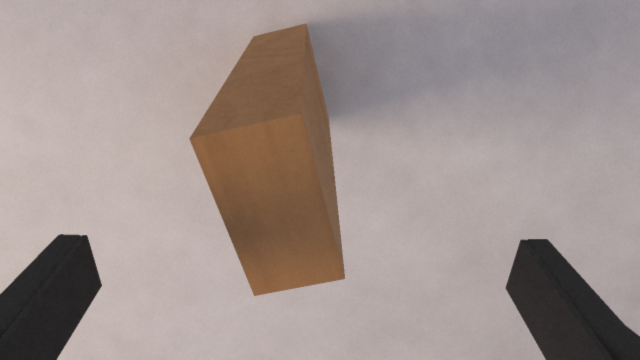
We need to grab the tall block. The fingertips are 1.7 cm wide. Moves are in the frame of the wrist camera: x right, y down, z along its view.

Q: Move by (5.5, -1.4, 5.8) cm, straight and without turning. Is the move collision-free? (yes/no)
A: no
